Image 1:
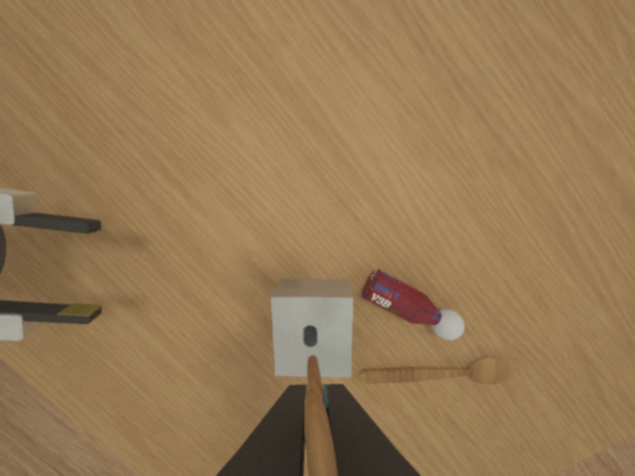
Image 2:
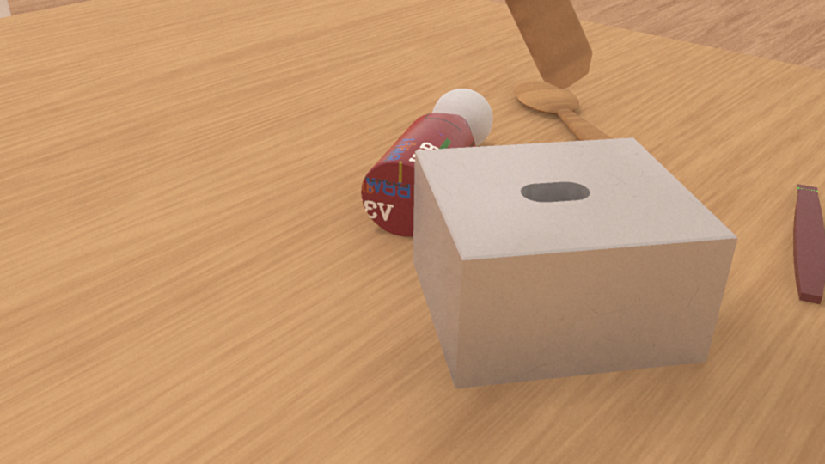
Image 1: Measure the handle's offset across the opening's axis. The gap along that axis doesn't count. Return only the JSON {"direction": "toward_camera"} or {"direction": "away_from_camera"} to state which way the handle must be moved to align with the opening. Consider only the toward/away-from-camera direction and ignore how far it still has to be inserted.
{"direction": "toward_camera"}
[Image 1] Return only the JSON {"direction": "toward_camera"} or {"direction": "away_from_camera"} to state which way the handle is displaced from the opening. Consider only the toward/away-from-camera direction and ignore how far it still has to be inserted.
{"direction": "away_from_camera"}
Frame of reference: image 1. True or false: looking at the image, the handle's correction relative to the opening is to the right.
False
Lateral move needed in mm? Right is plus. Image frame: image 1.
-4.6 mm
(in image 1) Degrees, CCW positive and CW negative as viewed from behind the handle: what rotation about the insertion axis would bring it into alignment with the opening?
-10°
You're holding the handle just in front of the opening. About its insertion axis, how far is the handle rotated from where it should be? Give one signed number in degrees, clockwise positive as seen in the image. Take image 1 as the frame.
-10°
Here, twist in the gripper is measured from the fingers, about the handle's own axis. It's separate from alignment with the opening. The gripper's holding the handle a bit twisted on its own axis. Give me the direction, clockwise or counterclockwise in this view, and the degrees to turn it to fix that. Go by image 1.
Clockwise, 9°
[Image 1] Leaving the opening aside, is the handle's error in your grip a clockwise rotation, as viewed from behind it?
No
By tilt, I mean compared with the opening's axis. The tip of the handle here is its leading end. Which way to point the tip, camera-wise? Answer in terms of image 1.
Toward the camera.
